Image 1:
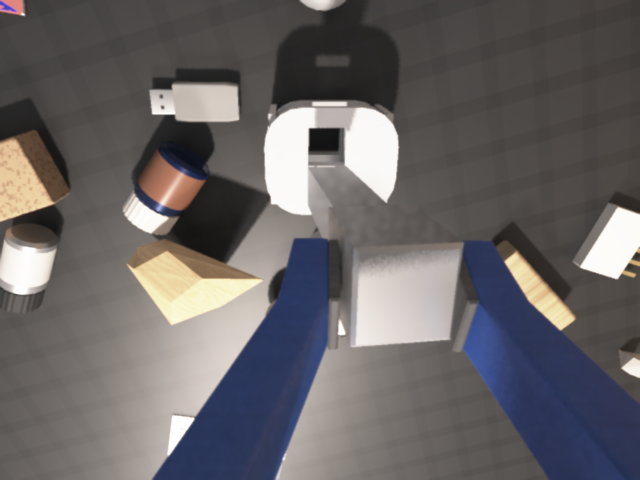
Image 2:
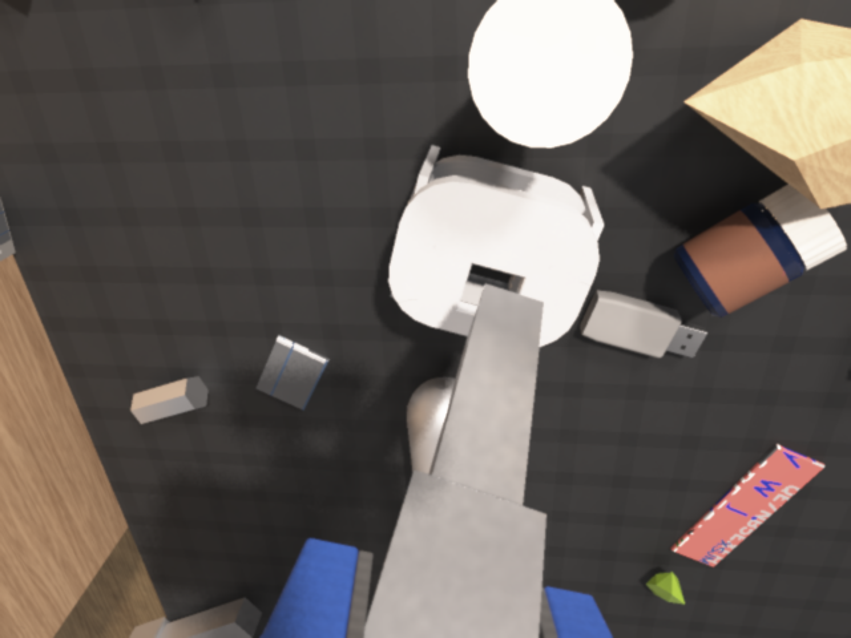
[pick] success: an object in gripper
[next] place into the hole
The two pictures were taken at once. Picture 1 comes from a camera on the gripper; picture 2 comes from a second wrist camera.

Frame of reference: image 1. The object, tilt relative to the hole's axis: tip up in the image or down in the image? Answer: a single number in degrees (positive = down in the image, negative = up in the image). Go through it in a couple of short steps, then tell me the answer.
Tip at (326, 185)
50 mm back along its center line: (353, 223)
If it were straight, that would be at (339, 233)
The difference has a component of 9.6 px up in the image
At about 3.02 px/mm, that's 9.6 / 3.02 = 3.2 mm
Its rear end leans asin(3.2 / 50) = 4° that way, so its tip points down in the image
Answer: +4
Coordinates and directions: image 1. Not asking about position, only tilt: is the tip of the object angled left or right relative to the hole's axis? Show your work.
Tip at (326, 185)
50 mm back along its center line: (353, 223)
If it were straight, that would be at (339, 233)
The difference has a component of 13.7 px right
At about 3.24 px/mm, that's 13.7 / 3.24 = 4.2 mm
Its rear end leans asin(4.2 / 50) = 5° that way, so its tip points left
Answer: Left
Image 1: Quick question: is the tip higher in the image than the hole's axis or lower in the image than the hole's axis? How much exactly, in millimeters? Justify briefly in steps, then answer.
Tip at (326, 185), hole at (326, 146)
Gap along the axis ≈ 29.4 mm
Pushed straight in, it lands at (322, 167)
Its miss has a component of 20.7 px down in the image
Scale that way ≈ 2.13 px/mm
Offset = 20.7 / 2.13 = 9.7 mm
Answer: 9.7 mm lower
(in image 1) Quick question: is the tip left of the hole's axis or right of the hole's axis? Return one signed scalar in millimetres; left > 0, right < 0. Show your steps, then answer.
Tip at (326, 185), hole at (326, 146)
Gap along the axis ≈ 29.4 mm
Pushed straight in, it lands at (322, 167)
Its miss has a component of 4.7 px left
Scale that way ≈ 2.15 px/mm
Offset = 4.7 / 2.15 = 2.2 mm
Answer: +2.2
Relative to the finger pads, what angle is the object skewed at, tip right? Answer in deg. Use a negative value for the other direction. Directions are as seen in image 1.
-9
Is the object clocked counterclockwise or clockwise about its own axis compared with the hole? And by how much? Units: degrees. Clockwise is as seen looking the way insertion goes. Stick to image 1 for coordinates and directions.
0°
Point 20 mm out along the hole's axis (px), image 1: (330, 157)
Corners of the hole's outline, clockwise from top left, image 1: (308, 127), (346, 127), (344, 165), (308, 165)
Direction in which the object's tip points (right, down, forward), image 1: [-0.14, -0.34, 0.93]
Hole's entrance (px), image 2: (490, 294)
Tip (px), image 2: (505, 317)
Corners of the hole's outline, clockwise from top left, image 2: (471, 263), (524, 278), (508, 323), (457, 309)
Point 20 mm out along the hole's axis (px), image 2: (488, 326)
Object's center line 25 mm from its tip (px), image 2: (494, 373)
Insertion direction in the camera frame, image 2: [0.13, -0.51, 0.85]
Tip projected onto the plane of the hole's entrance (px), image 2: (505, 269)
